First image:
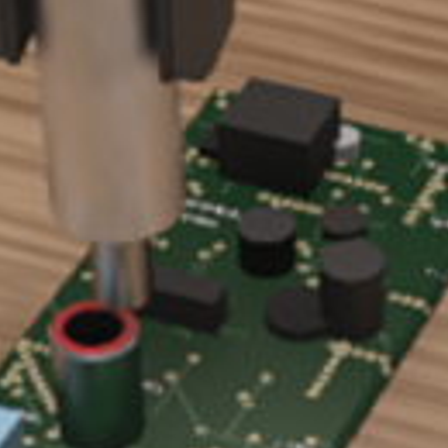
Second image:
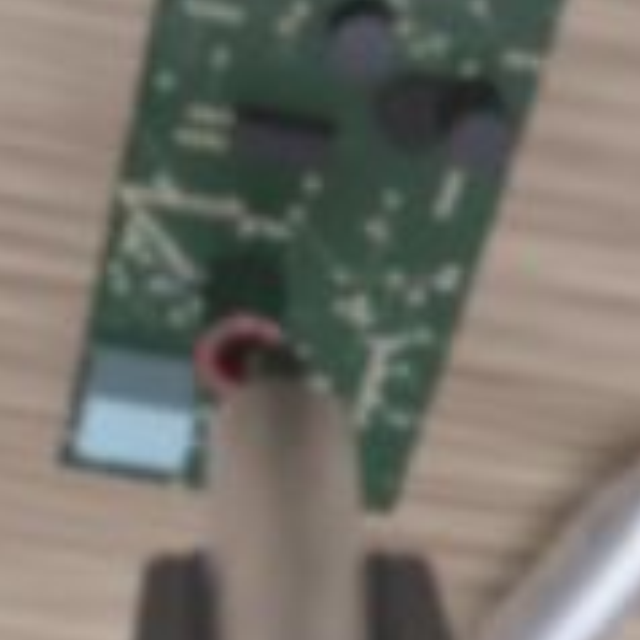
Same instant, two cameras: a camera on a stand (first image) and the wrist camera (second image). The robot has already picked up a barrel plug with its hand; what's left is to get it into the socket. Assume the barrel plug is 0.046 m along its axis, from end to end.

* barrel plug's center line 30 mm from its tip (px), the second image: (287, 593)
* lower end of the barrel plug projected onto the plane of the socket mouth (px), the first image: (126, 319)
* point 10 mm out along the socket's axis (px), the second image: (246, 428)
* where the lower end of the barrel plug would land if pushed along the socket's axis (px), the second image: (274, 344)
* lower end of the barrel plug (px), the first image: (124, 298)
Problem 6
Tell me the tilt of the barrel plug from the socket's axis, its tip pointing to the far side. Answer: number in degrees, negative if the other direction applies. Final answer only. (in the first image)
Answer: 0
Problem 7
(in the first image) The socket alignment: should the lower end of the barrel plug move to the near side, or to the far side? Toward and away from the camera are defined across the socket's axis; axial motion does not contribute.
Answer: near side
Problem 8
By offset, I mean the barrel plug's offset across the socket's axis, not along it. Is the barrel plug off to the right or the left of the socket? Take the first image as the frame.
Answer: It's off to the right.
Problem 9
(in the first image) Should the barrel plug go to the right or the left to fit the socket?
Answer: It should go to the left.
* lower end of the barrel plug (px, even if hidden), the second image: (275, 361)
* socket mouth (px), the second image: (244, 360)
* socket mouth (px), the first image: (93, 328)
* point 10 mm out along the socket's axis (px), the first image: (86, 241)
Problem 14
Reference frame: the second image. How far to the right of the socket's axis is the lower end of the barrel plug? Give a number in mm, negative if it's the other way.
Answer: 2.7
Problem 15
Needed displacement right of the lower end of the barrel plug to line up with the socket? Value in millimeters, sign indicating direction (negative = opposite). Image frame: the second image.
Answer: -2.7
